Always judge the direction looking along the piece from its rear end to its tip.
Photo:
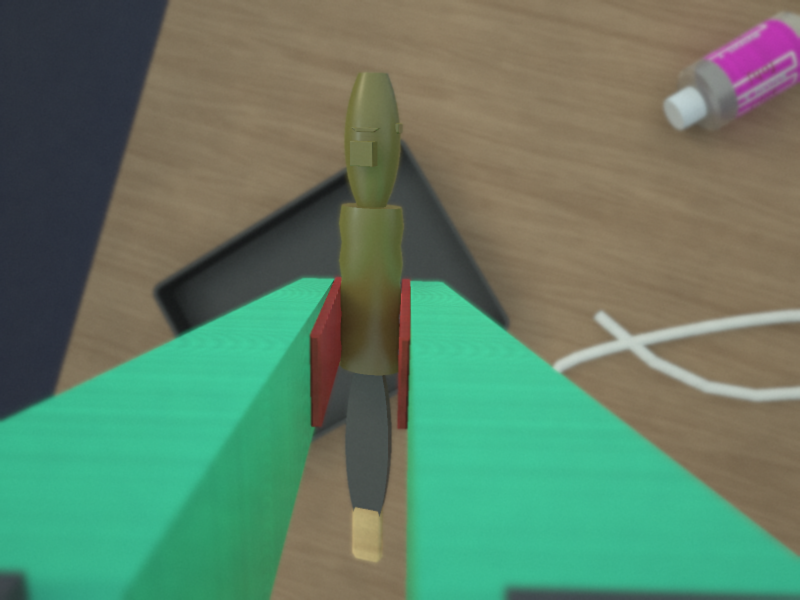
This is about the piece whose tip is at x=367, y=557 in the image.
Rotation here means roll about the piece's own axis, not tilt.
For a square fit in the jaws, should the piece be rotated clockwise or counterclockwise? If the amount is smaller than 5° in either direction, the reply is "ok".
Counterclockwise
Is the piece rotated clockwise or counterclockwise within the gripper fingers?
Clockwise
